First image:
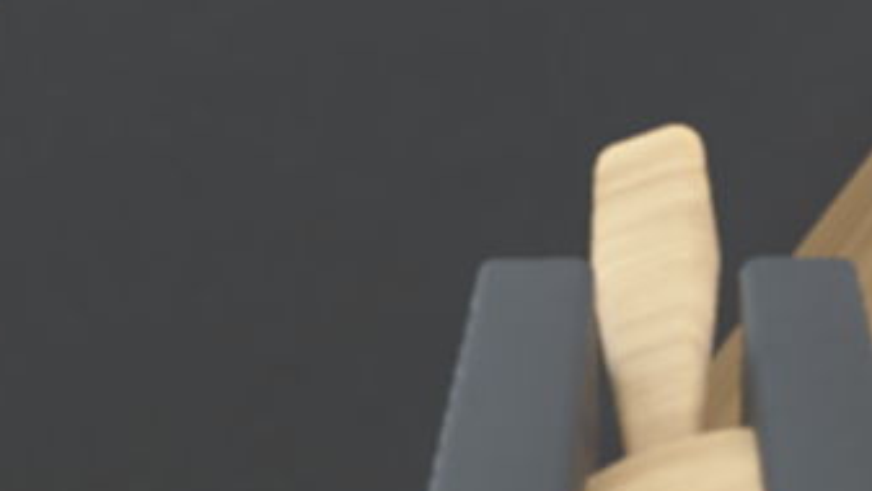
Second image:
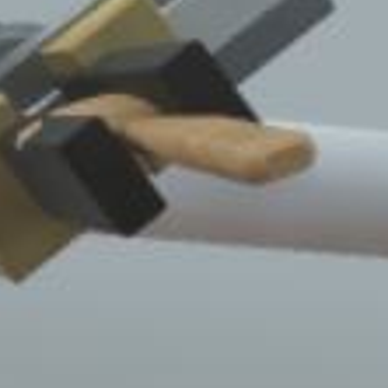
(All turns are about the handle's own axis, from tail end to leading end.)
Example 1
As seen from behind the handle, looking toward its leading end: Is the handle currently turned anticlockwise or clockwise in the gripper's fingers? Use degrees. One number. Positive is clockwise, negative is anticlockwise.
-20
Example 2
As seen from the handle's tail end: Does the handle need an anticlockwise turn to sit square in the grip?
no
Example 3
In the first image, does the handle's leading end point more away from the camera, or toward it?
away
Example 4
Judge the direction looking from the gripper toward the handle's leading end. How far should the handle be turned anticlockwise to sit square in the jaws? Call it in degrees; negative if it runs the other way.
-20
